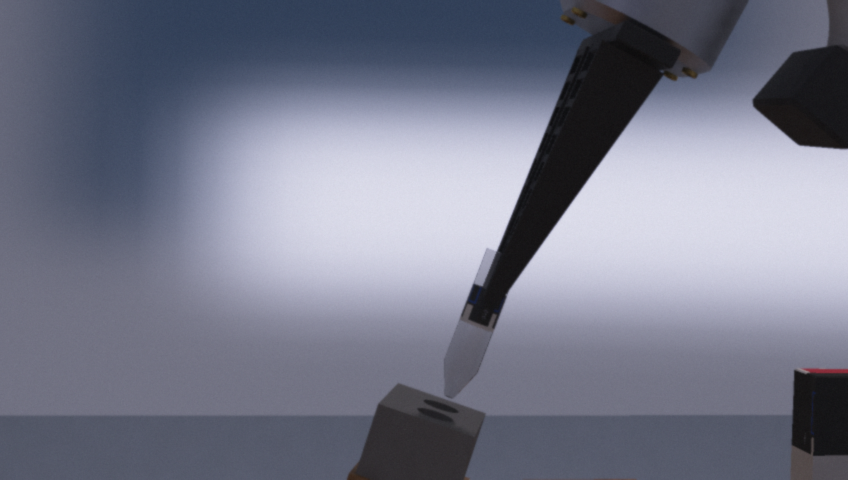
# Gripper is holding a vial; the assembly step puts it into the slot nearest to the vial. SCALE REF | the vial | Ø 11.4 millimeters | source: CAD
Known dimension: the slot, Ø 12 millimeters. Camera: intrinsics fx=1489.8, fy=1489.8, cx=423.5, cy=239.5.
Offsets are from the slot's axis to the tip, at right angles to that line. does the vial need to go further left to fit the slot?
yes
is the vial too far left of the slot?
no
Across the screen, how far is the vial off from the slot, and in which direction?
2.3 mm to the right
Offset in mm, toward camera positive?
-4.5 mm
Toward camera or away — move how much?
4.5 mm toward the camera.
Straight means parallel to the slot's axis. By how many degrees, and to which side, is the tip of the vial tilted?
3° to the left
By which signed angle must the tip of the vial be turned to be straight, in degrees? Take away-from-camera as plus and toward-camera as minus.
+4°
